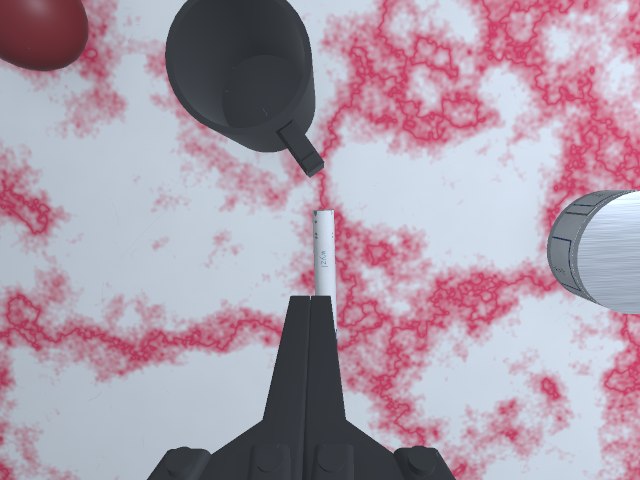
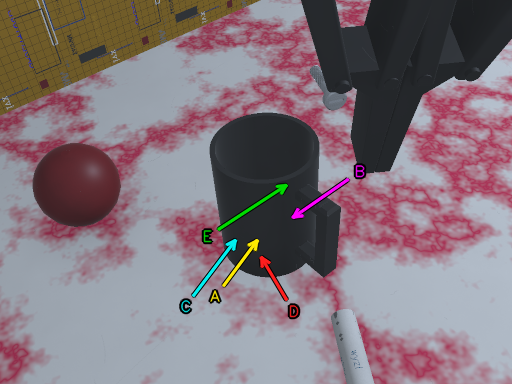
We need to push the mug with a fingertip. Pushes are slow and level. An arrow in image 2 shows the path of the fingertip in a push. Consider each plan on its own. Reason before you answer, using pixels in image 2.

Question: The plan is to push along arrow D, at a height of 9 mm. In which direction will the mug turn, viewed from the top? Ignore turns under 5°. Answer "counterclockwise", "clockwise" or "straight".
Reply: Center of mass: (273, 207)
Path: (286, 299) to (261, 257)
Looking along the push, its line passes 17 mm left of the center of mass.
Pushing on the left turns it clockwise.
Answer: clockwise

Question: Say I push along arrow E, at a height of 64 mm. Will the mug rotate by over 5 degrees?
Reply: Center of mass: (273, 207)
Path: (218, 229) to (286, 185)
Looking along the push, its line passes 7 mm right of the center of mass.
Pushing on the right turns it counterclockwise.
Answer: Yes.
